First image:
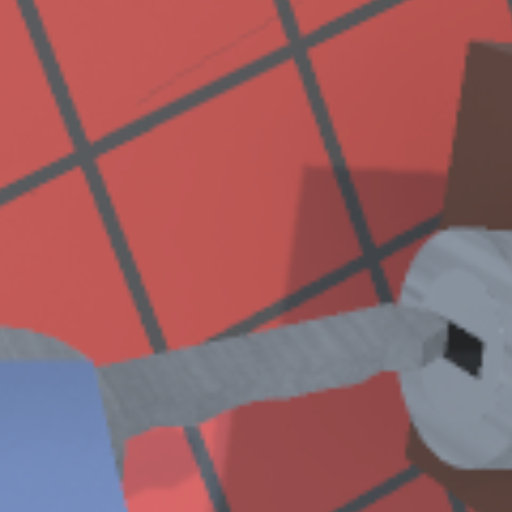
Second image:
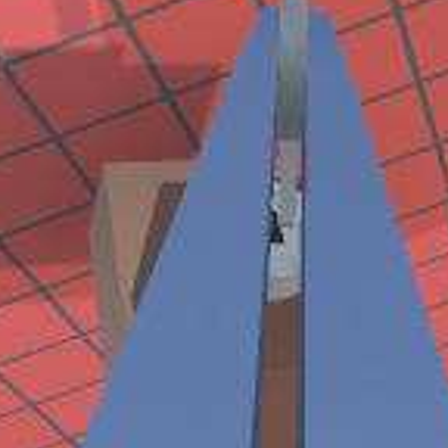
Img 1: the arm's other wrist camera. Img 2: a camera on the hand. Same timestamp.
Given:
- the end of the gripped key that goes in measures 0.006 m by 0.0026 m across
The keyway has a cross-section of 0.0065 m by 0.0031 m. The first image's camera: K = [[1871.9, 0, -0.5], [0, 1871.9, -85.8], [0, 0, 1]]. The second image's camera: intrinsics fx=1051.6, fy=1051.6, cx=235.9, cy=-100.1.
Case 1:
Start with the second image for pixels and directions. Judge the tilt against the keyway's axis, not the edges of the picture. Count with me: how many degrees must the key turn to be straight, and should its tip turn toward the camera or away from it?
6 degrees, toward the camera.
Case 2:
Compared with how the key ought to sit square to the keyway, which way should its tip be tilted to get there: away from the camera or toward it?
Toward it
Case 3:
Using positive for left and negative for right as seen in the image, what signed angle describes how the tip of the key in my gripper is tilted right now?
-11°
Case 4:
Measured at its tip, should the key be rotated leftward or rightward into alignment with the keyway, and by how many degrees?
Leftward, 11°
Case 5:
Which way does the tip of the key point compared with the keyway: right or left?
Right
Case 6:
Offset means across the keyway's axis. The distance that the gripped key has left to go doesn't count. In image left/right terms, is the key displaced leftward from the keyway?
No
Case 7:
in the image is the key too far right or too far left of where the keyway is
too far right
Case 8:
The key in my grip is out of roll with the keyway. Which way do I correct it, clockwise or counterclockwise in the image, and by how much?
Counterclockwise, by 16°.
